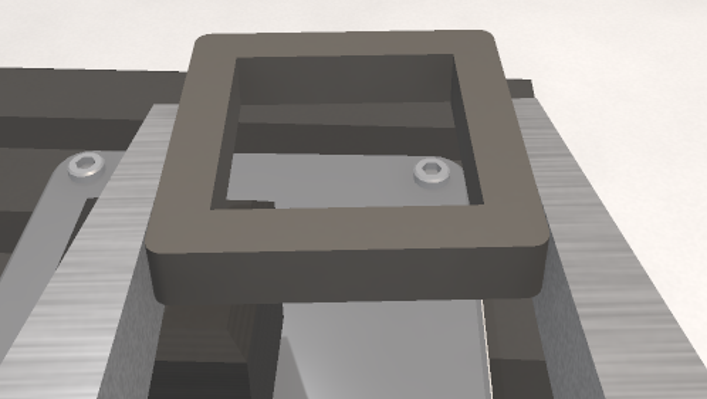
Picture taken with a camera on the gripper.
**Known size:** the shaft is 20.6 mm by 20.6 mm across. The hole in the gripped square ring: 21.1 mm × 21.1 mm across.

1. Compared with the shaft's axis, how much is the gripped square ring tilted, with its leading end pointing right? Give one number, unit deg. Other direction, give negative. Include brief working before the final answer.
Leading end at [346, 173]
10 mm back along its center line: [345, 82]
If it were straight, that would be at [344, 82]
The difference has a component of 0.5 px right
At about 11.74 px/mm, that's 0.5 / 11.74 = 0.0 mm
Its rear end leans asin(0.0 / 10) = 0° that way
So: 0

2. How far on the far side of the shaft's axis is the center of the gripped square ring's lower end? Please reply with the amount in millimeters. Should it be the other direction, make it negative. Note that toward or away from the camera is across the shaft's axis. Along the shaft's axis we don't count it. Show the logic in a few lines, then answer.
Leading end at [346, 173], shaft at [156, 257]
Gap along the axis ≈ 11.2 mm
Pushed straight on, it lands at [348, 261]
Its miss has a component of 30.7 px closer to the camera
Scale that way ≈ 7.6 px/mm
Offset = 30.7 / 7.6 = 4.0 mm
So: -4.0

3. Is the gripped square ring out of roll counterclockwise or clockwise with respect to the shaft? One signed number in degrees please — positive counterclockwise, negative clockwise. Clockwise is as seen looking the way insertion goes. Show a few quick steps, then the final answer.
Across its leading end, its midline runs from [180, 176] to [511, 170]
Matched to the shaft, that would run from [182, 169] to [513, 176]
So it's rolled about 3° counterclockwise
So: +3

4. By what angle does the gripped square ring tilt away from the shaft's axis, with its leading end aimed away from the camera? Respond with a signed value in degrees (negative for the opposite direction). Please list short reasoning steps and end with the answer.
Leading end at [346, 173]
10 mm back along its center line: [345, 82]
If it were straight, that would be at [344, 82]
The difference has a component of 0.1 px closer to the camera
At about 6.99 px/mm, that's 0.1 / 6.99 = 0.0 mm
Its rear end leans asin(0.0 / 10) = 0° that way
So: 0
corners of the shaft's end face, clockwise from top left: [96, 197], [252, 200], [226, 328], [43, 324]
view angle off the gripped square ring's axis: 49 degrees
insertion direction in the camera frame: [0.01, 0.86, 0.52]
